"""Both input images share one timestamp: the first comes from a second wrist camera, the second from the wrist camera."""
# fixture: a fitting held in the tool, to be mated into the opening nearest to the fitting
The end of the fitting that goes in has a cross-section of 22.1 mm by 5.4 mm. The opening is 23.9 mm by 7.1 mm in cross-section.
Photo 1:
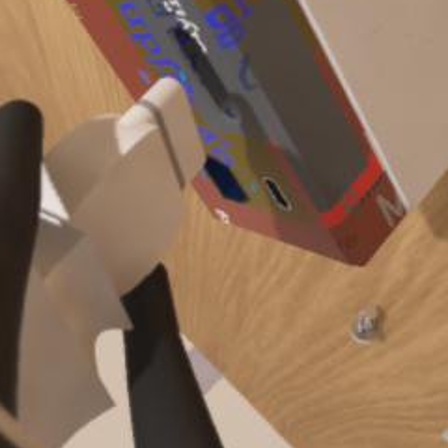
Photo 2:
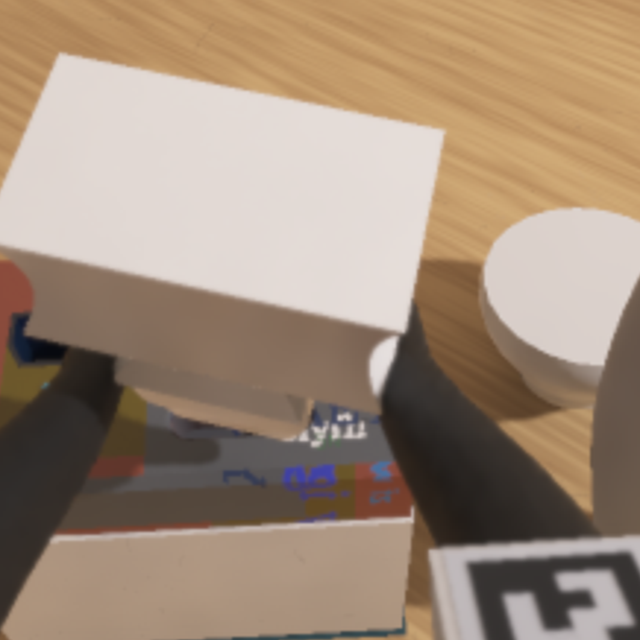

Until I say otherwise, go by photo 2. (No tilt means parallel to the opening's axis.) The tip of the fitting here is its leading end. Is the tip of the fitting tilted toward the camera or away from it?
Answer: away
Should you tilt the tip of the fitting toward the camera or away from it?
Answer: toward
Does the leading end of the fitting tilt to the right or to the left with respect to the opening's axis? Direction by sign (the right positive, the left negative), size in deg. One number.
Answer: -2
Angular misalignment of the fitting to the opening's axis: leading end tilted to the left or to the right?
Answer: Left
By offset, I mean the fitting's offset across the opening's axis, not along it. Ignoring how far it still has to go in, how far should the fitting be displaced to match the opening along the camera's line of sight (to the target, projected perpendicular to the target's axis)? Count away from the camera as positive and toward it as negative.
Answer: +6.3 mm
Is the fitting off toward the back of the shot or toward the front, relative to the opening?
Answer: Toward the front
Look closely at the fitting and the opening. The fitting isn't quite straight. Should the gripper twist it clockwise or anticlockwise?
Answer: anticlockwise
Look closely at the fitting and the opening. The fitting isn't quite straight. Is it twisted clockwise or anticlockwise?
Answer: clockwise
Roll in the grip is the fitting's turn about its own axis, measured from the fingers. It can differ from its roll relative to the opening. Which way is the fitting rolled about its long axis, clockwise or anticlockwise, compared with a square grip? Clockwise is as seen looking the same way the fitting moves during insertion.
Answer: Clockwise
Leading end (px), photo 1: (184, 121)
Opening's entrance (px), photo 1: (205, 77)
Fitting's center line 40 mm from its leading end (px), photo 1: (43, 275)
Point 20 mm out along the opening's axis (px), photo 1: (139, 144)
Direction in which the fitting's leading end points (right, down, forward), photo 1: [0.64, -0.64, 0.42]
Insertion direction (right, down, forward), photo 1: [0.69, -0.67, 0.27]
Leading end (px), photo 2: (234, 413)
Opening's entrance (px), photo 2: (240, 415)
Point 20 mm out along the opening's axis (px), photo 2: (230, 353)
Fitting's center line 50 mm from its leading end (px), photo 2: (225, 266)
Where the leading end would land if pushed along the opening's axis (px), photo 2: (241, 449)
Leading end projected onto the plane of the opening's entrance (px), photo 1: (226, 78)
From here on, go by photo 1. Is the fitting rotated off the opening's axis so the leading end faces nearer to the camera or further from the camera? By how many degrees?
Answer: Further, 9°
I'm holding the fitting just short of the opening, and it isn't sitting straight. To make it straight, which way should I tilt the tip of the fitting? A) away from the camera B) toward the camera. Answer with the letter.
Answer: B
